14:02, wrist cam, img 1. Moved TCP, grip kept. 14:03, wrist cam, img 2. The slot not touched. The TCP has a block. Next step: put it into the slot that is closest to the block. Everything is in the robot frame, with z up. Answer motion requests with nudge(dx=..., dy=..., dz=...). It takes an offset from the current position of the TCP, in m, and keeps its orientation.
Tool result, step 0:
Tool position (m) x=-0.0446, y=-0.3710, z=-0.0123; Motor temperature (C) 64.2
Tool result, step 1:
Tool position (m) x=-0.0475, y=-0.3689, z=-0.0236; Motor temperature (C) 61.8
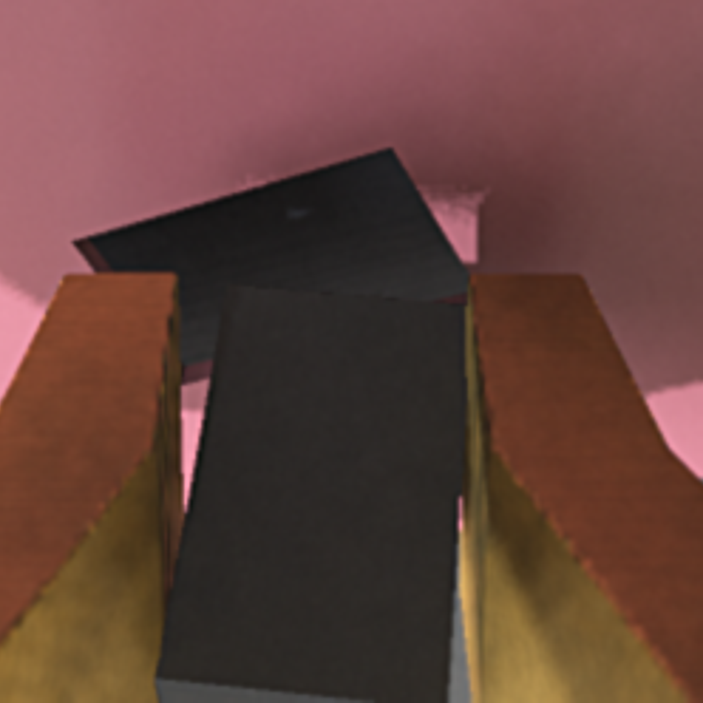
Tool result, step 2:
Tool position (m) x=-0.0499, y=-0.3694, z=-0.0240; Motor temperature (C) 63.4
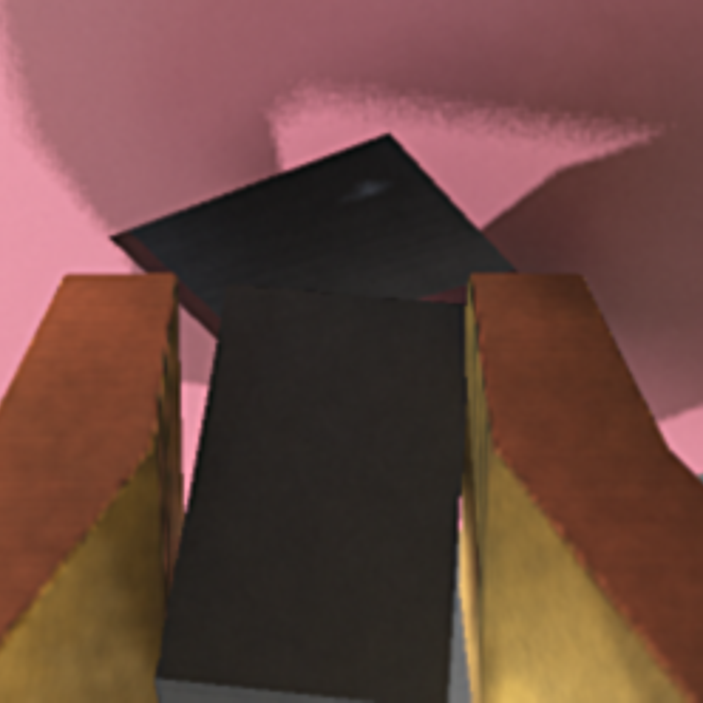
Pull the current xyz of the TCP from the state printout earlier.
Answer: x=-0.0499, y=-0.3694, z=-0.0240
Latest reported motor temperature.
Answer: 63.4 C
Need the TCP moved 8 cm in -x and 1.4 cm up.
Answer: nudge(dx=-0.0800, dy=0.0000, dz=0.0140)
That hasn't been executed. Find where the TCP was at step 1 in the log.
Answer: x=-0.0475, y=-0.3689, z=-0.0236
